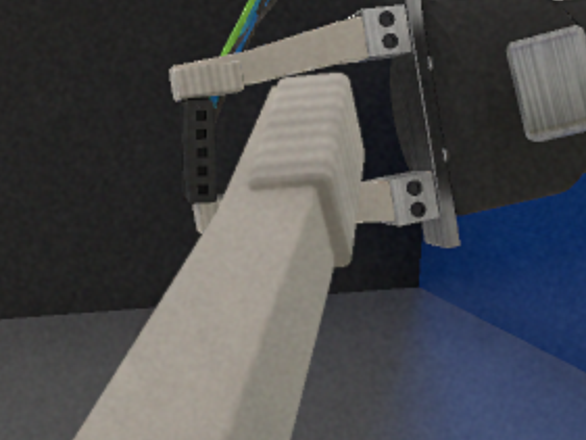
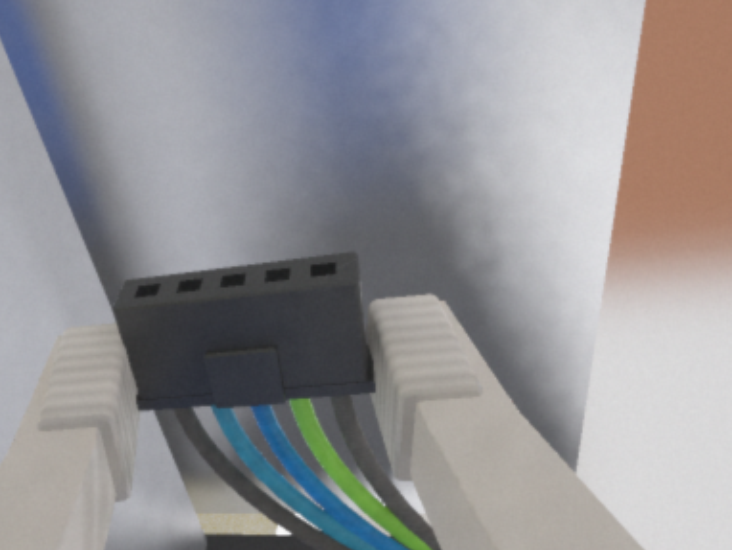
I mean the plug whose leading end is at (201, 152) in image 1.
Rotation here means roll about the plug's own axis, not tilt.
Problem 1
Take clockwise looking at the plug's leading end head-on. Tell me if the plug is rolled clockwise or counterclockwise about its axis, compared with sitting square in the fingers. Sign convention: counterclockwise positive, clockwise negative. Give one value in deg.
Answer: -8
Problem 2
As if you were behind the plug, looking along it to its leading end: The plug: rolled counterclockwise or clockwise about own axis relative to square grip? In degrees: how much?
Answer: 8° counterclockwise
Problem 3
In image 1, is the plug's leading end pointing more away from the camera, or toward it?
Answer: toward
